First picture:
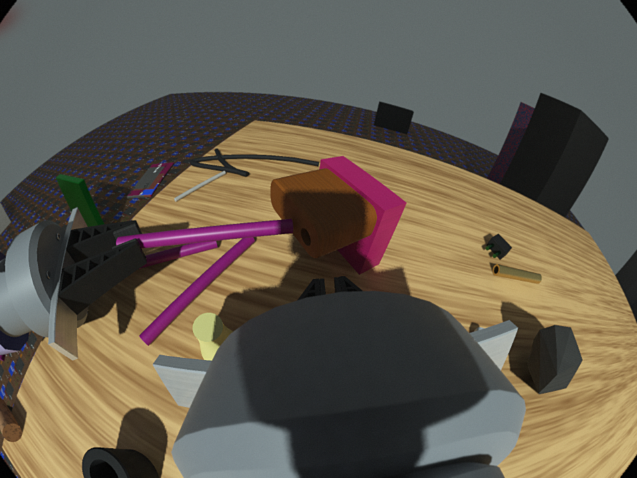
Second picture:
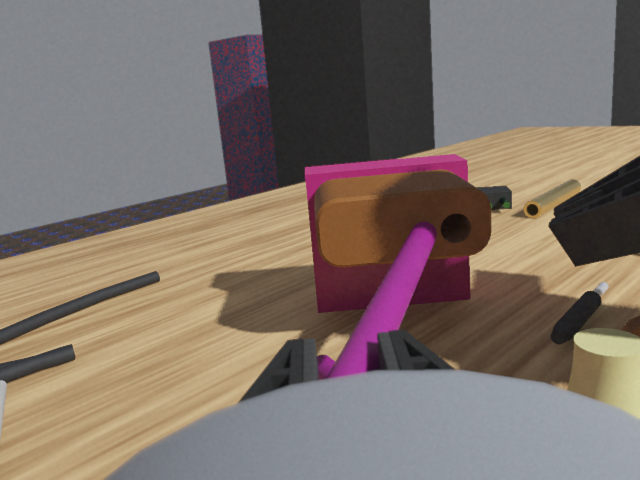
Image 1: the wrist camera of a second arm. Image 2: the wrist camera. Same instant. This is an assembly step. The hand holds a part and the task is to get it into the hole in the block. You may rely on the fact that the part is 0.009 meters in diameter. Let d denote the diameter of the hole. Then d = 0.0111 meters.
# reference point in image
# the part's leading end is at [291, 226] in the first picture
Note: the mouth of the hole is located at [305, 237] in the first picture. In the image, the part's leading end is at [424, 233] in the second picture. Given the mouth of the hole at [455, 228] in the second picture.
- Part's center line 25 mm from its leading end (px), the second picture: [413, 255]
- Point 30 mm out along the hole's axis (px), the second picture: [479, 252]
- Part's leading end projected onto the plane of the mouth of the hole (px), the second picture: [422, 232]
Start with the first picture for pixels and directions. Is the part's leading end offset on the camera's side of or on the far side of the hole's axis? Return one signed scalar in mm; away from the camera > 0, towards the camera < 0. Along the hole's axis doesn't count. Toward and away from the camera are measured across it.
8.1
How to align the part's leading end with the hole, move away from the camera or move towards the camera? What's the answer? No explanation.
Towards
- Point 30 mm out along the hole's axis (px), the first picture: [257, 254]
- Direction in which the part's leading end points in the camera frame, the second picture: [0.30, -0.28, 0.91]
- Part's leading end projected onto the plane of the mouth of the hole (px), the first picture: [295, 224]
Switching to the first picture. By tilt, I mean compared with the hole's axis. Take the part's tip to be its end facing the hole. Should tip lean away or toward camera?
away
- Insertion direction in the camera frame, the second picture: [-0.02, -0.26, 0.96]
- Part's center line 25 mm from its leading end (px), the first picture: [250, 229]
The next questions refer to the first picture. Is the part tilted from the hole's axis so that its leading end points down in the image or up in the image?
Down
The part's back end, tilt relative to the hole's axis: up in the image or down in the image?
Up
